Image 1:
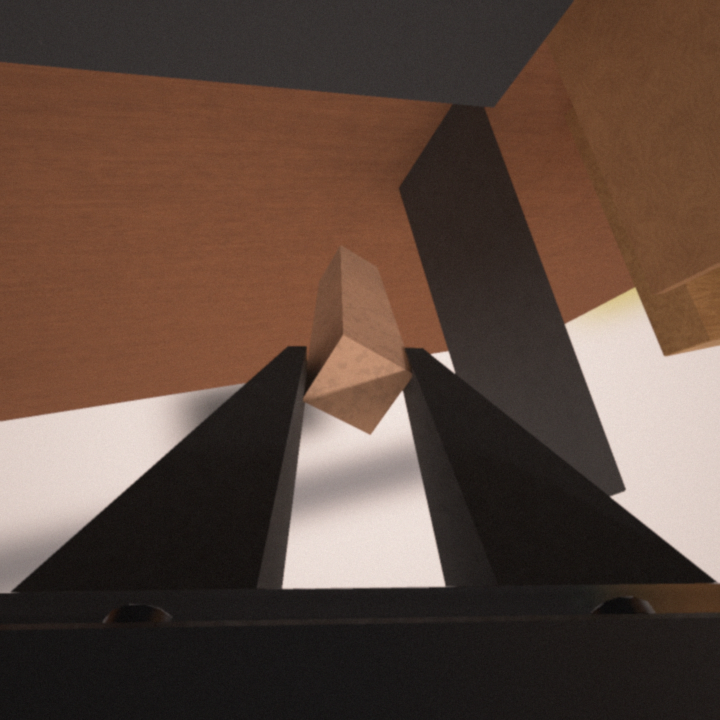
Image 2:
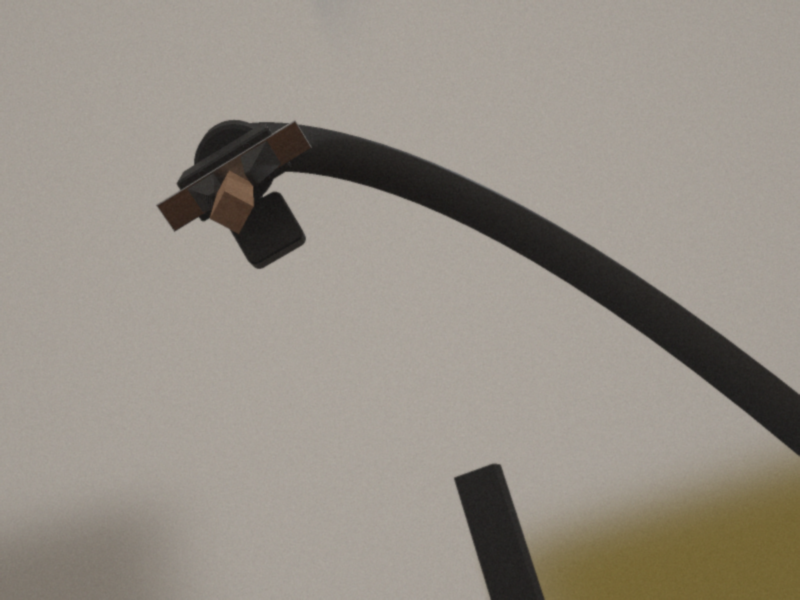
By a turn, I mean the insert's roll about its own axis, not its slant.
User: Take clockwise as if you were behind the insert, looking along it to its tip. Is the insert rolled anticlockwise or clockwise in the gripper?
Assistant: clockwise

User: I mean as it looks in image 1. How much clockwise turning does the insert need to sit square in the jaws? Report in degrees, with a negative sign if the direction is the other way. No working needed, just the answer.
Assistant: -30

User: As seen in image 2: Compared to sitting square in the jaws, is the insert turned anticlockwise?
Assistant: yes

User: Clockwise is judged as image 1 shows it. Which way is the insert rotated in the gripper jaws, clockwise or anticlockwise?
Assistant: clockwise

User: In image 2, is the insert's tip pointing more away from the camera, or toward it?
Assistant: toward
